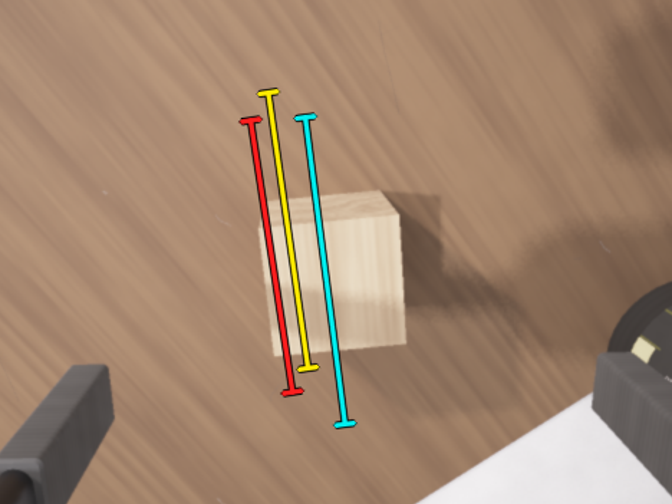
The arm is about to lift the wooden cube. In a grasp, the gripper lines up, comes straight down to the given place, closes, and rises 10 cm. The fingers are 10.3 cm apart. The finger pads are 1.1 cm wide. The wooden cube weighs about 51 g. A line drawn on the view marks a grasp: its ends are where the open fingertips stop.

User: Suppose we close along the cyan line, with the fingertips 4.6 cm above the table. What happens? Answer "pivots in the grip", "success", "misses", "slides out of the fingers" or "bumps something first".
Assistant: misses
